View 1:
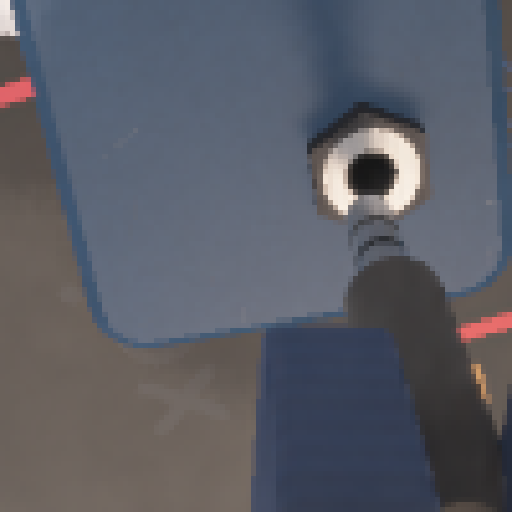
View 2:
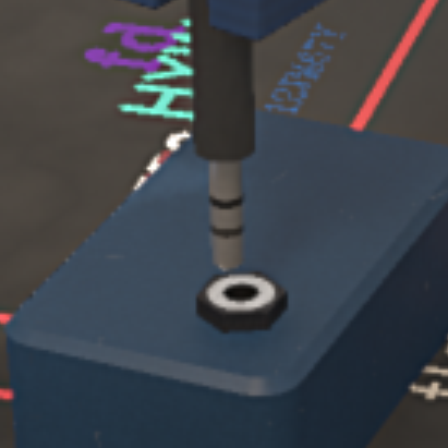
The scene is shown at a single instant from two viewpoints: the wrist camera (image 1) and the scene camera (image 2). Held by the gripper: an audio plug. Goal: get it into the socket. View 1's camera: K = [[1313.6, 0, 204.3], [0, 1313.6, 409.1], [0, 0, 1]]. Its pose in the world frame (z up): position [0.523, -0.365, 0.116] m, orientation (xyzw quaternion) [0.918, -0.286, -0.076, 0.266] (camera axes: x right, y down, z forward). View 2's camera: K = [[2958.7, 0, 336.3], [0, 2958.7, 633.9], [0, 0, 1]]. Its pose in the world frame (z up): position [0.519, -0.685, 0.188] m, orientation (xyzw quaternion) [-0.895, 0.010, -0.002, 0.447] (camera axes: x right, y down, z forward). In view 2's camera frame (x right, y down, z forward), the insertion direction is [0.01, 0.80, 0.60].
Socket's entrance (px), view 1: (371, 175)
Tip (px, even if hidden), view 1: (368, 213)
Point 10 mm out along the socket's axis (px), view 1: (389, 230)
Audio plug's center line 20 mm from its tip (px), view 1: (407, 348)
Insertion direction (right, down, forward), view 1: [-0.01, -0.53, 0.85]
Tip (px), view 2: (228, 264)
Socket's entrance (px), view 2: (241, 292)
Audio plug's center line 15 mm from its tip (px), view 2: (224, 139)
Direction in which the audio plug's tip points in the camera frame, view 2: [0.01, 0.80, 0.60]
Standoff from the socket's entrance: 0.004 m
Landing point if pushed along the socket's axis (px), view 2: (229, 296)
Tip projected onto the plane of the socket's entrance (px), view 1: (362, 192)
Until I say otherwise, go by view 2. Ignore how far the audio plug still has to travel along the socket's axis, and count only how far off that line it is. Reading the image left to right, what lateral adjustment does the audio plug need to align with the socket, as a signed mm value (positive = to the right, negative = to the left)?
+1 mm
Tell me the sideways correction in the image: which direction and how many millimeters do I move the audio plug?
Right, 1 mm
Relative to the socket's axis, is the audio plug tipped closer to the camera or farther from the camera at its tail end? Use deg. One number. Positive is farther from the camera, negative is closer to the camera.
0.0
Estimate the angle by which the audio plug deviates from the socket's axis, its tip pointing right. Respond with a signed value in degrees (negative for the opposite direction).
0.0
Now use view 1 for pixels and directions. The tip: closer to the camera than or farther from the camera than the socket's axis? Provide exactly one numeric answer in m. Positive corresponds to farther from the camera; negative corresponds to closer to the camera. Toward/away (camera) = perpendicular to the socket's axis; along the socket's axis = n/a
0.001
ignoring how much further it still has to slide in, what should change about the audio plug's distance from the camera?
make it closer
